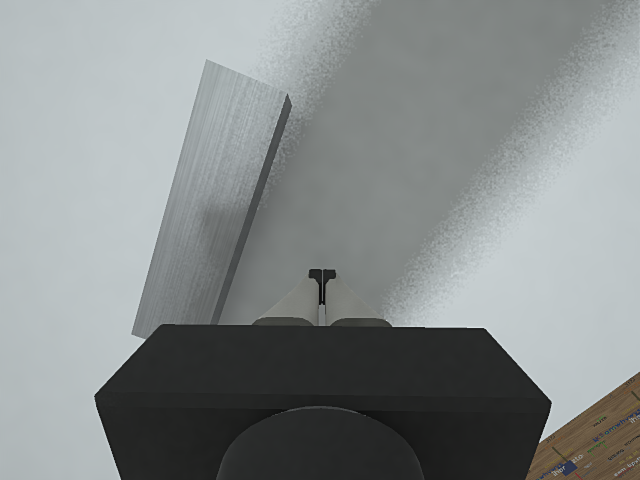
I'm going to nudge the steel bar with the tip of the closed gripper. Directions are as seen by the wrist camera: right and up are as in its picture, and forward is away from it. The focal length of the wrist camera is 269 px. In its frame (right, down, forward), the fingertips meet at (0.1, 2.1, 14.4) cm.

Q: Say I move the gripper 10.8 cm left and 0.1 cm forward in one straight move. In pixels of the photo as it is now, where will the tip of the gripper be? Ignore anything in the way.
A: (121, 278)

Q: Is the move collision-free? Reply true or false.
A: false
